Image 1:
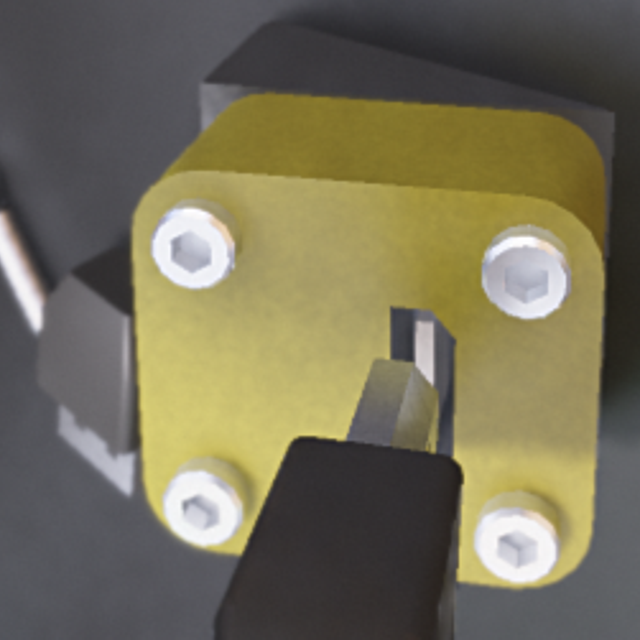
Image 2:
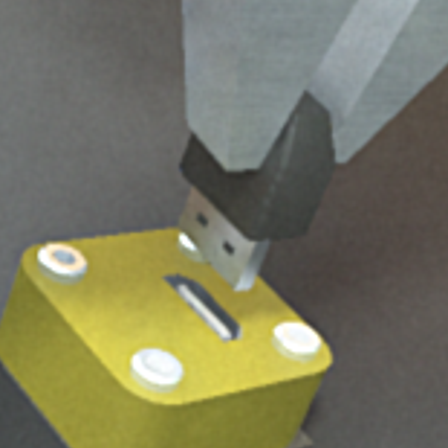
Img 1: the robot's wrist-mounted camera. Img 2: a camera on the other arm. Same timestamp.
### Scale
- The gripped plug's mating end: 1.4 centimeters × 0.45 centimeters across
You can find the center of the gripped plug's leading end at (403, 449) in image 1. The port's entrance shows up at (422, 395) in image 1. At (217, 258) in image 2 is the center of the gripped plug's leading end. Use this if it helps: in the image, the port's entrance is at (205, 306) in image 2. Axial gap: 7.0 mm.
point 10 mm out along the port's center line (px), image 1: (393, 502)
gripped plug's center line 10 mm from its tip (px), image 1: (368, 579)
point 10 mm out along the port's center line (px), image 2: (230, 246)
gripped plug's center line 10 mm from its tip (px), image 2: (242, 197)
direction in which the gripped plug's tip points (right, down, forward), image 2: [-0.33, 0.87, 0.37]
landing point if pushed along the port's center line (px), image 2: (200, 300)
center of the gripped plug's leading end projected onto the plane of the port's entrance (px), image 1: (423, 379)

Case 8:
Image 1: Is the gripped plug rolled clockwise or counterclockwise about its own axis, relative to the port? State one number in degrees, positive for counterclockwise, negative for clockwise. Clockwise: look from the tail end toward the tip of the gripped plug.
-2.0

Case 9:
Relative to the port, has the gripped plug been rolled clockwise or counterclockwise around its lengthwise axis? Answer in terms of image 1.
clockwise

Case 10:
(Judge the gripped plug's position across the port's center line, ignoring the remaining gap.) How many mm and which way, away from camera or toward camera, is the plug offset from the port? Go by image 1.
1.3 mm toward the camera.

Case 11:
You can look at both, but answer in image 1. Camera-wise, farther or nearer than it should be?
Nearer
